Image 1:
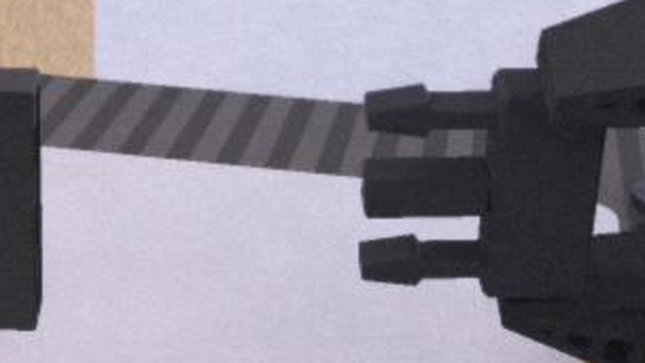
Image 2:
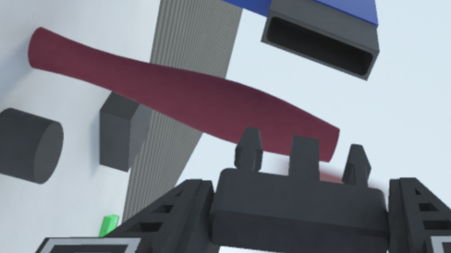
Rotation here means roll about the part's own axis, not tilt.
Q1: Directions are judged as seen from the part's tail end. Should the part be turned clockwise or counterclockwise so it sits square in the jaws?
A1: counterclockwise
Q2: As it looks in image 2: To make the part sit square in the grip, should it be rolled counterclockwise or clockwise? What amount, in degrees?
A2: 13° counterclockwise
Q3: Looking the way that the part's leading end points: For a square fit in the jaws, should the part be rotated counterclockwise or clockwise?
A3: counterclockwise
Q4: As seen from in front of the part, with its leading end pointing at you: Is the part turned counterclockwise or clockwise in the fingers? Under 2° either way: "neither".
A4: counterclockwise
